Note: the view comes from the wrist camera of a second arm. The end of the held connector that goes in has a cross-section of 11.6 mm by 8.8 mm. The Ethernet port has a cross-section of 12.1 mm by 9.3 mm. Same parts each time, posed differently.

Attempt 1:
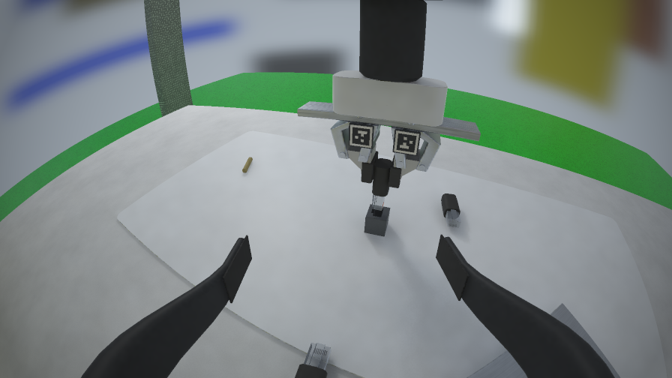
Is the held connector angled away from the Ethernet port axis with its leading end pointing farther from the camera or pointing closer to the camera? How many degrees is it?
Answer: 0°
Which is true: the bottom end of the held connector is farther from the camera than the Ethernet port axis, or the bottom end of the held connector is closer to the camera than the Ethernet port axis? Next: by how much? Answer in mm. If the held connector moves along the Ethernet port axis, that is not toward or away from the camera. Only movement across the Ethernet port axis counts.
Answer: 0 mm
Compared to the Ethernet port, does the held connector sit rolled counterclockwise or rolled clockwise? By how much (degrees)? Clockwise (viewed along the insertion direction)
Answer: 0°
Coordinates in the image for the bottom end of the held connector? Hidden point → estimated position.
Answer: (378, 206)

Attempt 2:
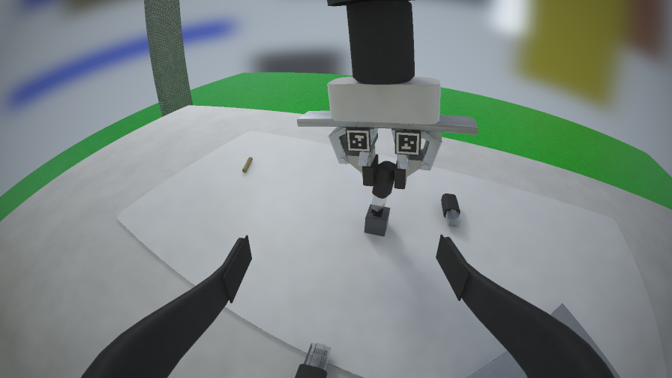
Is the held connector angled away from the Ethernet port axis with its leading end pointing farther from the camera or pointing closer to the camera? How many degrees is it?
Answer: 1° farther
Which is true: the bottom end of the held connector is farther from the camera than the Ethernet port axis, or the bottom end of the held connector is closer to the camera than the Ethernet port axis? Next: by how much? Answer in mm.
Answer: 1 mm farther
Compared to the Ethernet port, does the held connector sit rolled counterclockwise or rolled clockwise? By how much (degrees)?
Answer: 23° clockwise
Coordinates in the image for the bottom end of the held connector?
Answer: (378, 207)

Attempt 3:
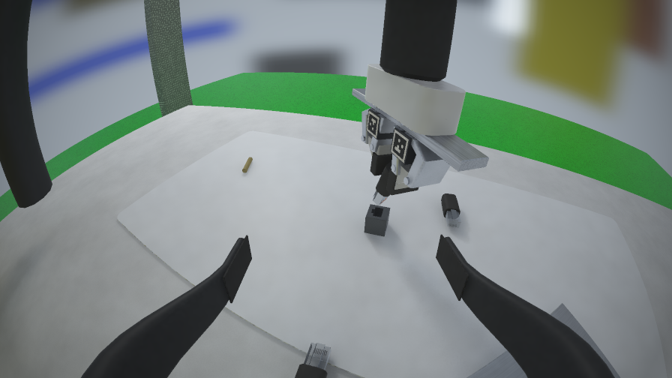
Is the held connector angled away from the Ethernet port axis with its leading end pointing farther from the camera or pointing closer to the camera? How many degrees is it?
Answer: 17° farther
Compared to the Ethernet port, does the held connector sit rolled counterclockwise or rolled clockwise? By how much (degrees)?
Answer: 27° clockwise
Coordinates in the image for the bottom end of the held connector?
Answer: (379, 199)

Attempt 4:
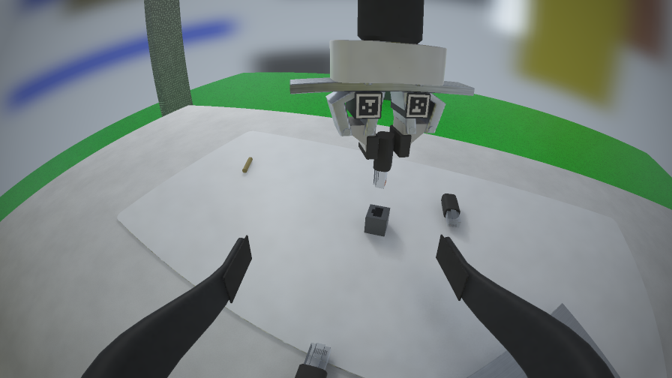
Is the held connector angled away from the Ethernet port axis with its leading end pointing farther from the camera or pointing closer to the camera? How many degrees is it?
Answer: 2° closer
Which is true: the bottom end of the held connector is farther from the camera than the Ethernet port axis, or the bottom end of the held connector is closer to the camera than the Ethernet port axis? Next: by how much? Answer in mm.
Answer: 3 mm closer
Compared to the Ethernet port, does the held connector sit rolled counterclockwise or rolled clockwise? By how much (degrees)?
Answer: 1° clockwise
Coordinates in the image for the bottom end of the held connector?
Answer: (380, 184)
